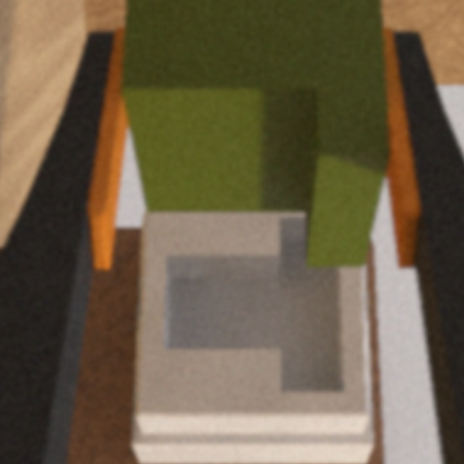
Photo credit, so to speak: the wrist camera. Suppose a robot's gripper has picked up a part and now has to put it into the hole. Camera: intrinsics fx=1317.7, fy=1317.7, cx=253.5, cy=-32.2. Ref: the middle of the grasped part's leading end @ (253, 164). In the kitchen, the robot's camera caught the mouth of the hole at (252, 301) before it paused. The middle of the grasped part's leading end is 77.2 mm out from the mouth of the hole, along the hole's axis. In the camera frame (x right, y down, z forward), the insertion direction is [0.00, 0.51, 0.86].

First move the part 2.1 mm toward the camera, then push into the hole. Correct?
No. That move goes the wrong way. Shift the part 2.1 mm away from the camera. Then slide it straight in.

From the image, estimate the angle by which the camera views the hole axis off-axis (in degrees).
16.2°

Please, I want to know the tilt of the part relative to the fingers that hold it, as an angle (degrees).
62.1°

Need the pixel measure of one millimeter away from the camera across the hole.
5.0

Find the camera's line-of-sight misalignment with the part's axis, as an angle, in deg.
21.8°

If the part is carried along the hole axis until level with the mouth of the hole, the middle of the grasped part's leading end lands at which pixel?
(254, 311)

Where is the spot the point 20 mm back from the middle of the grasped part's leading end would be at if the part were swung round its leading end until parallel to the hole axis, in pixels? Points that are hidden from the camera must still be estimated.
(253, 107)
